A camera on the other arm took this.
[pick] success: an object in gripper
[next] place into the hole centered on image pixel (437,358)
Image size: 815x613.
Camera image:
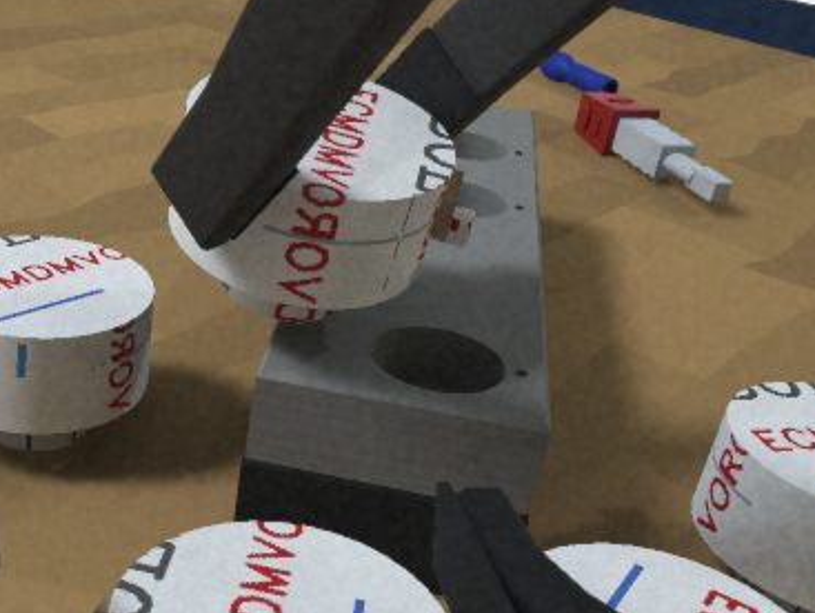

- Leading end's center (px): (281, 285)
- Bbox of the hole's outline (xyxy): [370, 326, 505, 393]
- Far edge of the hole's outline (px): (438, 328)
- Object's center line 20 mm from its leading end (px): (304, 194)
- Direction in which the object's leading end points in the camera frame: [-0.17, 0.74, 0.65]
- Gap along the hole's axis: 5 mm
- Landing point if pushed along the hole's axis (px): (279, 306)

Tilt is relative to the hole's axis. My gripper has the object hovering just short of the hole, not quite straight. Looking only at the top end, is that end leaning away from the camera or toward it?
Toward the camera.

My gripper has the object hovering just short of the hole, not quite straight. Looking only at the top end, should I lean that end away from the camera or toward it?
Away from the camera.

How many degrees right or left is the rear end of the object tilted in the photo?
6.0° right.

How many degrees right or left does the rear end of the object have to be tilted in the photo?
6.0° left.

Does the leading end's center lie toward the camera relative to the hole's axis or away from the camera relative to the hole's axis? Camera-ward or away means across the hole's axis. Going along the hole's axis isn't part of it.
Away

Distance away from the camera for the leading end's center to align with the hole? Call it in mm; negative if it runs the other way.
-10

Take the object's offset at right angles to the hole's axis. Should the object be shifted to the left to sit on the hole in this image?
No

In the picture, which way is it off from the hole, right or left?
left
